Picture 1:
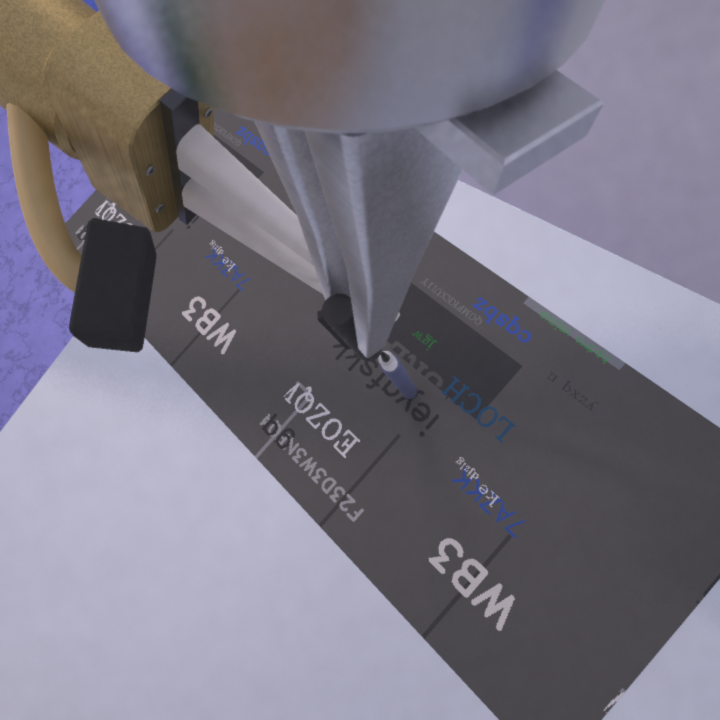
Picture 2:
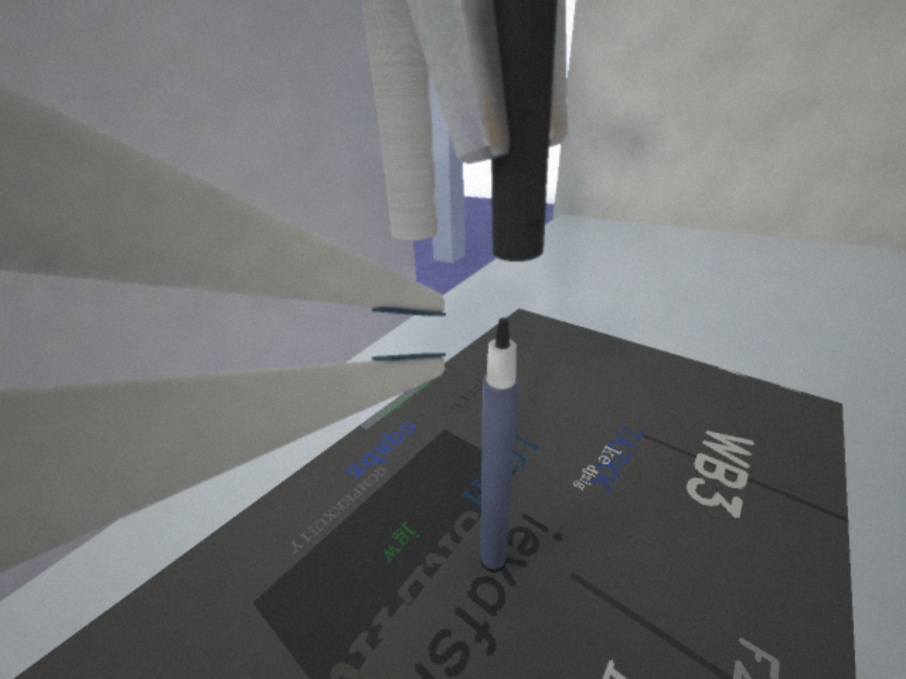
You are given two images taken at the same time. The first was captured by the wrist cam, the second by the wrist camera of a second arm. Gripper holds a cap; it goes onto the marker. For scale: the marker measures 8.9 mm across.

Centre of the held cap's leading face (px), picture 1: (369,348)
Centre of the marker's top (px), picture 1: (383,354)
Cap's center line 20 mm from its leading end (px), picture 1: (358,334)
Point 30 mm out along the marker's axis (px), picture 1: (371,338)
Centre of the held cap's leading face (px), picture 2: (517,252)
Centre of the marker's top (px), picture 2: (503,319)
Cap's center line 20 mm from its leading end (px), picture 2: (519,165)
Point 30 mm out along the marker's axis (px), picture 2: (508,210)
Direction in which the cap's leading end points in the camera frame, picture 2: [0.09, 0.82, 0.56]
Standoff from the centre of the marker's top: 20.5 mm
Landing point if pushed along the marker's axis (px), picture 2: (513,324)
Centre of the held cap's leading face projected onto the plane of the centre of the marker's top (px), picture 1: (377,359)
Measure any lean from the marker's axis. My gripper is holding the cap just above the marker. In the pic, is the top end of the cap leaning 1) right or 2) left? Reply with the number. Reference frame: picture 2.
2
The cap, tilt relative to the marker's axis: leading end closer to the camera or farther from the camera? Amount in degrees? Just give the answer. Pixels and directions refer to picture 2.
3° farther
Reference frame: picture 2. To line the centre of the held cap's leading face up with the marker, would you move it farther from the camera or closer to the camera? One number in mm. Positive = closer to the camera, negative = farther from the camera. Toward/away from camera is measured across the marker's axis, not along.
-2.3
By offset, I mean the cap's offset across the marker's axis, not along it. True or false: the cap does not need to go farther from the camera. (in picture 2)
False
